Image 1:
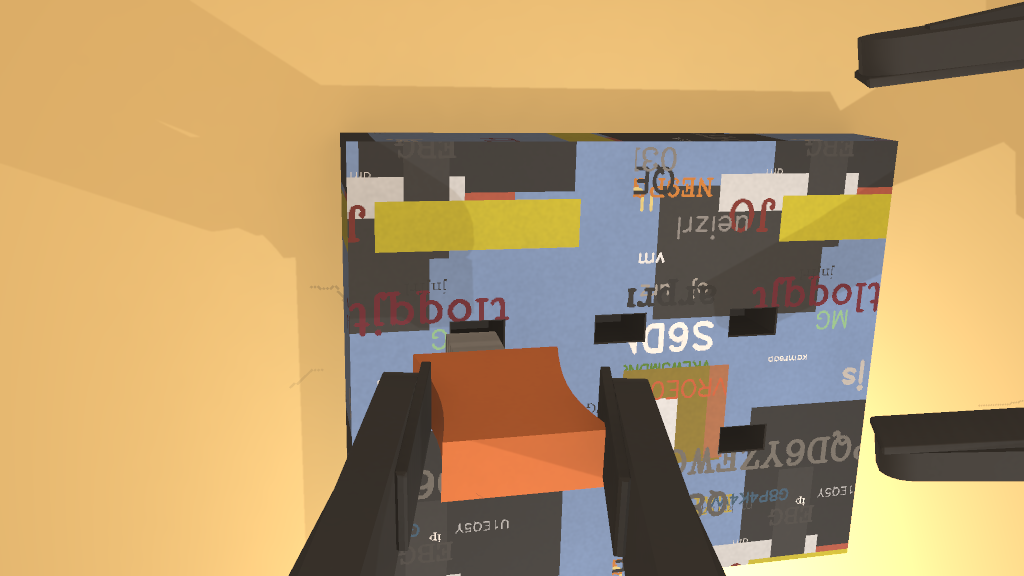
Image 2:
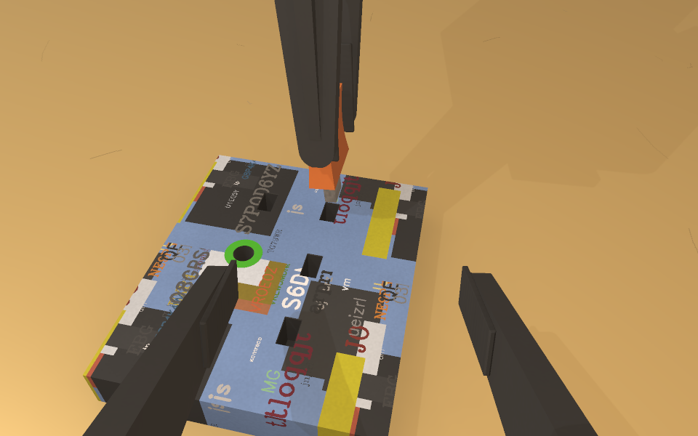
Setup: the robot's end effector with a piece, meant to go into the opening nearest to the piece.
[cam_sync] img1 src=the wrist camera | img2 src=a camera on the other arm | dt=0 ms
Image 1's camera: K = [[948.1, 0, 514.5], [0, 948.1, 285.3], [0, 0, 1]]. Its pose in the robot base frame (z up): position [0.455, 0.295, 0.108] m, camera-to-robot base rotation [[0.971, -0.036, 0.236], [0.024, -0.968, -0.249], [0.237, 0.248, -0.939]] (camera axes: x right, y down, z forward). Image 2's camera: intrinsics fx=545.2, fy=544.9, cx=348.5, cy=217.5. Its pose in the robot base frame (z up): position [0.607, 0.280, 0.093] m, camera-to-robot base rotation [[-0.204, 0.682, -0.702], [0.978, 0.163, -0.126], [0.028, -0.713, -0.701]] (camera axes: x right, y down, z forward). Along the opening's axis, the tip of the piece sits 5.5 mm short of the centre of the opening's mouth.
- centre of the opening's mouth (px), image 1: [477, 335]
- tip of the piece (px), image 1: [469, 343]
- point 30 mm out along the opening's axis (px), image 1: [526, 407]
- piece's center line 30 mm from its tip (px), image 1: [519, 447]
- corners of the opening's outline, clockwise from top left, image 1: [451, 323], [504, 320], [503, 348], [450, 350]
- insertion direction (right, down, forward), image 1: [-0.24, -0.25, 0.94]
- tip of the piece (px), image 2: [333, 194]
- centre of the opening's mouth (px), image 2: [329, 211]
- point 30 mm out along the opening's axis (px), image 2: [330, 135]
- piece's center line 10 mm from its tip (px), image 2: [330, 170]
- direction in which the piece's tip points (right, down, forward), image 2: [0.08, 0.72, 0.69]
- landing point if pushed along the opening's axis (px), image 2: [333, 207]
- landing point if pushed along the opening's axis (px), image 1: [463, 332]

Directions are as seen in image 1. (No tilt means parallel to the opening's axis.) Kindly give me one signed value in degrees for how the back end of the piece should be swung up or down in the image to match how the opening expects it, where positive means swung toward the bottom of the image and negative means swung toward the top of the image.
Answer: -6.5°

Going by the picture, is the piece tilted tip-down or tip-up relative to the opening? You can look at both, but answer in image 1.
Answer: tip-up

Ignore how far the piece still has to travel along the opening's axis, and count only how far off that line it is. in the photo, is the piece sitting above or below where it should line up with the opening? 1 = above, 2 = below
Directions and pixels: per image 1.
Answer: 1

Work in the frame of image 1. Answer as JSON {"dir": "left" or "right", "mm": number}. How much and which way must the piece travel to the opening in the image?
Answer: {"dir": "right", "mm": 2}

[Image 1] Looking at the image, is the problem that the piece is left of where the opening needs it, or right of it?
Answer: It's left of it.

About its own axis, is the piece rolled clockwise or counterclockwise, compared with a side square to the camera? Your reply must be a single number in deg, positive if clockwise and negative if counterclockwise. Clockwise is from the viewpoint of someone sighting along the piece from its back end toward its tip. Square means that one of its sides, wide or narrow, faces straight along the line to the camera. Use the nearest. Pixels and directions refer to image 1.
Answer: 24.9

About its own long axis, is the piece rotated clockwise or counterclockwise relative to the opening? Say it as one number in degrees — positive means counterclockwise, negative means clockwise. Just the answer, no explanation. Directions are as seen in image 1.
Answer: 0.0

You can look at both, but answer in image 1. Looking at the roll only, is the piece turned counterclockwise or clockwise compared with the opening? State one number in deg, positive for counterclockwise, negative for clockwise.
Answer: 0.0
